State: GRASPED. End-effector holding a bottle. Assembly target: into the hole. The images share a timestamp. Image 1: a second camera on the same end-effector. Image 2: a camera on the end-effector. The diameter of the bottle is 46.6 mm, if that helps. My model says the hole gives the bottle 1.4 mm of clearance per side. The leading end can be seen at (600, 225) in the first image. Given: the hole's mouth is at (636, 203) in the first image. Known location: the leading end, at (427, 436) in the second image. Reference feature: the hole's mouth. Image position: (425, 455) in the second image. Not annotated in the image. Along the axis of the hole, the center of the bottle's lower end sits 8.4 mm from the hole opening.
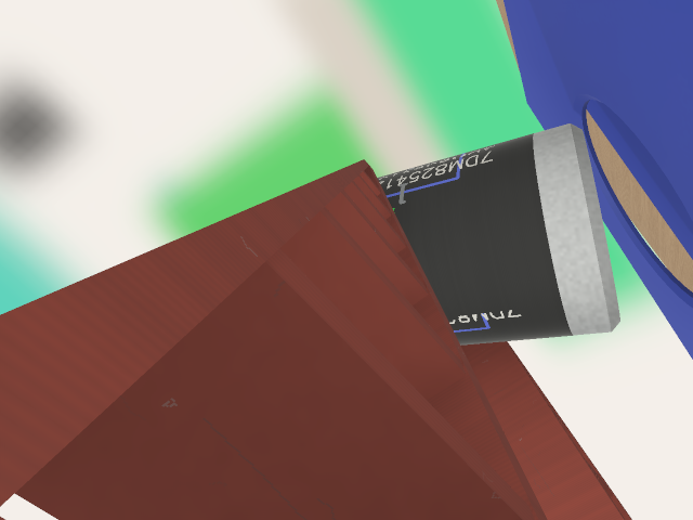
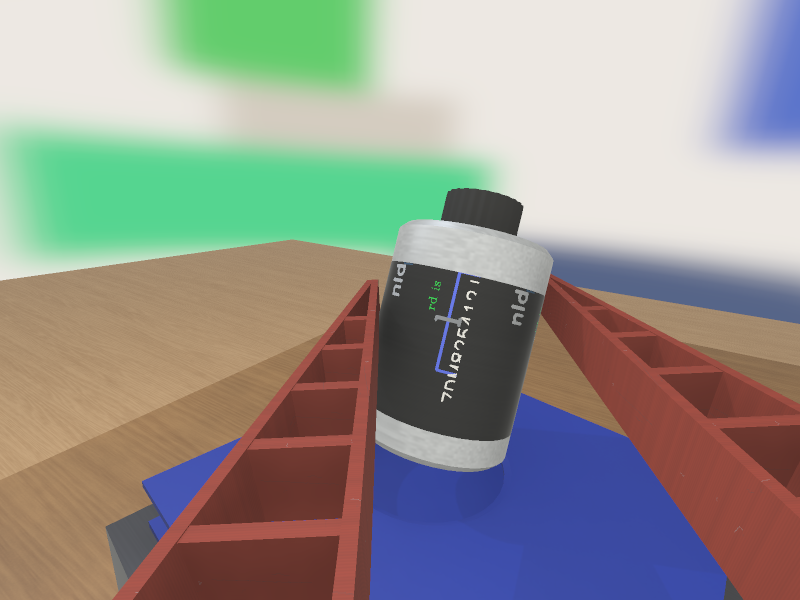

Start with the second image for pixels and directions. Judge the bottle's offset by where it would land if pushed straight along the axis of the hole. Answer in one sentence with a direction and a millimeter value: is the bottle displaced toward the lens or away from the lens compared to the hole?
It is displaced 1.7 mm toward the lens.
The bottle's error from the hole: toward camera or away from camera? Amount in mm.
Toward camera, 1.7 mm.
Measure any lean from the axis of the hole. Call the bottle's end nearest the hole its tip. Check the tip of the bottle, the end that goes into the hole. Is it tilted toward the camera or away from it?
Toward the camera
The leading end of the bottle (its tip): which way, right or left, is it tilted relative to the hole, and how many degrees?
Left, 8°
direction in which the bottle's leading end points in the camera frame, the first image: [0.87, -0.17, -0.47]
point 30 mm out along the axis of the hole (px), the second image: (432, 371)
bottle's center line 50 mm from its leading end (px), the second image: (465, 279)
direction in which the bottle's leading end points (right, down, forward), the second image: [-0.23, 0.97, 0.03]
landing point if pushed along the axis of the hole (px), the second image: (425, 459)
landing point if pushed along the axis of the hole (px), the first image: (640, 206)
